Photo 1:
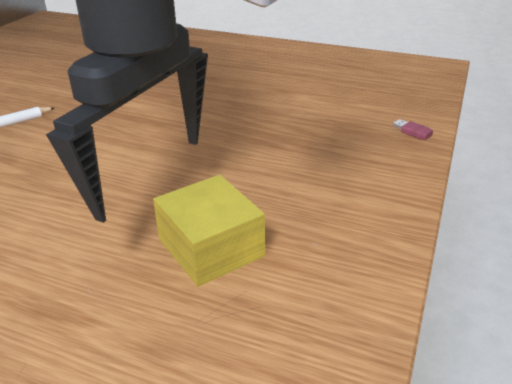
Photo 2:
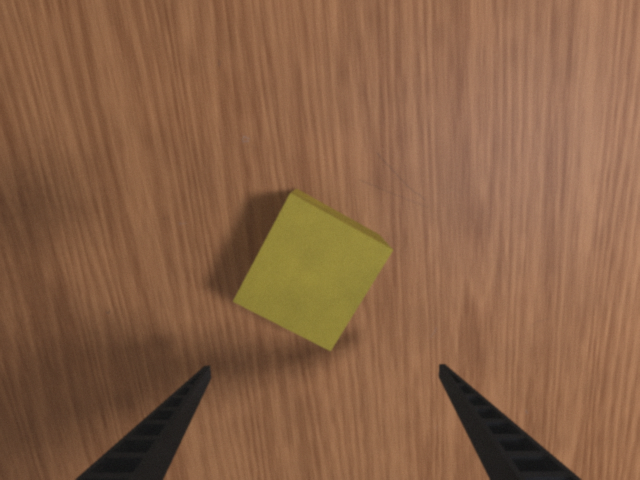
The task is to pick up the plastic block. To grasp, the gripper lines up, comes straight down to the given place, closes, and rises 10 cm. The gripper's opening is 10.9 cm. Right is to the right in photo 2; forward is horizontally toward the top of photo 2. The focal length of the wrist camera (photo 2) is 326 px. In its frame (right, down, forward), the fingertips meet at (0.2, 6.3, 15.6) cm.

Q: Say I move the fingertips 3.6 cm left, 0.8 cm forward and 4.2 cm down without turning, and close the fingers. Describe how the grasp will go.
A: It slips out as the fingers close.

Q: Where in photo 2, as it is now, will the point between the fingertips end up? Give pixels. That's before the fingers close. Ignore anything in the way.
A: (264, 316)

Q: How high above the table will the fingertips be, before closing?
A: 1.3 cm
